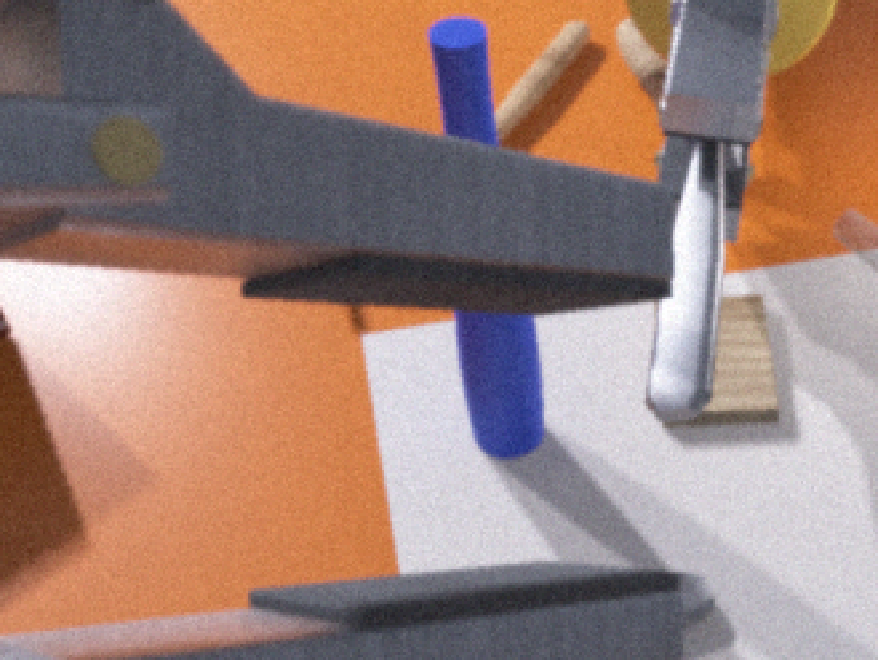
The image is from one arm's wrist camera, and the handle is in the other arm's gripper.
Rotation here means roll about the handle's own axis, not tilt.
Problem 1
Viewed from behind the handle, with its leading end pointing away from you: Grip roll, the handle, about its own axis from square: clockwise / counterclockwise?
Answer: clockwise
